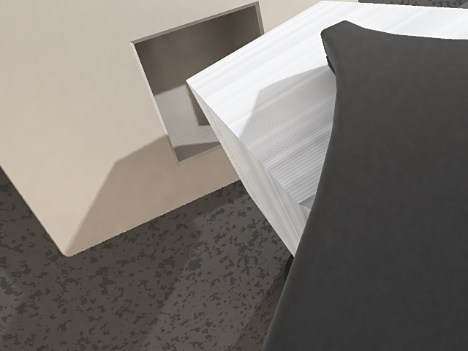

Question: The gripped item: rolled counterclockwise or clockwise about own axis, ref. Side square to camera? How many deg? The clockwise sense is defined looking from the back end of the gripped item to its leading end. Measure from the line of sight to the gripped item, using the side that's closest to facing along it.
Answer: 30° clockwise
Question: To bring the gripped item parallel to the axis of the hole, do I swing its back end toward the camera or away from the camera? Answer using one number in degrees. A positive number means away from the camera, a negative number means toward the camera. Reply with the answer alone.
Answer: +2
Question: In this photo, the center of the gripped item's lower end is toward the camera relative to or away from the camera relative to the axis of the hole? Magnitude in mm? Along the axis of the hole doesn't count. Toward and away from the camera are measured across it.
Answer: 10 mm away
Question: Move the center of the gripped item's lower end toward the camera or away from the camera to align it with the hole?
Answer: toward
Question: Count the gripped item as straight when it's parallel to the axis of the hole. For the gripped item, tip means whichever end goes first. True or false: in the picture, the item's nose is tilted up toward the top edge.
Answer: True
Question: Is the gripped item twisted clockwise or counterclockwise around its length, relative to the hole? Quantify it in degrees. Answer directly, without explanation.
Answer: 12° counterclockwise
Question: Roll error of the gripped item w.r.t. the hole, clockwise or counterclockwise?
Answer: counterclockwise
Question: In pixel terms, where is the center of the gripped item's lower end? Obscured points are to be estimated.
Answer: (278, 105)
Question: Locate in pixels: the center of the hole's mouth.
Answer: (215, 88)
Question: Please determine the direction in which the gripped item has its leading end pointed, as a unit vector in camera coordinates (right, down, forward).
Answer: [-0.33, -0.47, 0.82]
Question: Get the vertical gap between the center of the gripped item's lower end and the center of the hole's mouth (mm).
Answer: 24
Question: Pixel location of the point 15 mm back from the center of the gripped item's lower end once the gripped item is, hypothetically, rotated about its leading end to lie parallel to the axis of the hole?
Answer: (307, 118)
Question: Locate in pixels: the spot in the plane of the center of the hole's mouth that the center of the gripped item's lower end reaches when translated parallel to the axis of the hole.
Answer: (244, 90)
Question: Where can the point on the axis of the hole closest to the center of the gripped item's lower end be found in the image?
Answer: (245, 103)
